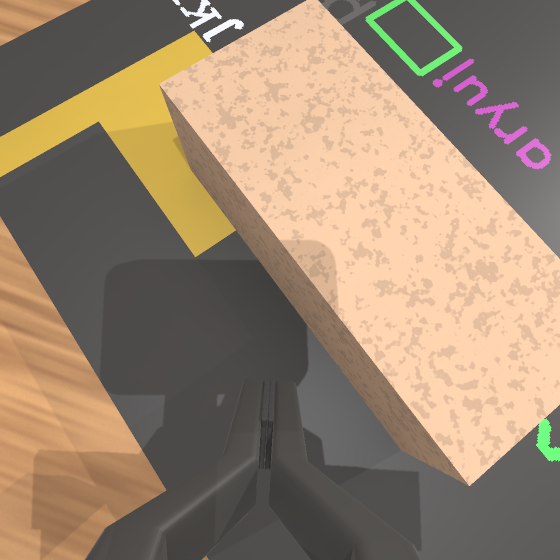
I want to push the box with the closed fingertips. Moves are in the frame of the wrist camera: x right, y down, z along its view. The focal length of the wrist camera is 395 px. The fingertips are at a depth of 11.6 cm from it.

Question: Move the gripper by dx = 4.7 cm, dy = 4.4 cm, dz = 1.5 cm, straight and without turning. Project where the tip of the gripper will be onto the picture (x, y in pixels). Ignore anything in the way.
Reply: (410, 520)

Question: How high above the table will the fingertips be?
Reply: 1.7 cm

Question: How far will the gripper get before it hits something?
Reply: All the way

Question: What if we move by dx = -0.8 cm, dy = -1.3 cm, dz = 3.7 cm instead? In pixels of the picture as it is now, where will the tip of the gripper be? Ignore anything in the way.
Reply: (249, 340)

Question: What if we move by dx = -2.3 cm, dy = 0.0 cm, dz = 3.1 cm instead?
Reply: (209, 377)

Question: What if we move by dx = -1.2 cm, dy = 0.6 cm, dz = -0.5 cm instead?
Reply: (225, 431)

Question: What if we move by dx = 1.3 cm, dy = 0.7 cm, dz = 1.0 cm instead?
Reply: (309, 416)

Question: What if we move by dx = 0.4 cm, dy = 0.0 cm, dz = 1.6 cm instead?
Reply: (281, 388)

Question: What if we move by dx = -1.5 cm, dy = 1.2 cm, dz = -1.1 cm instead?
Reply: (210, 462)
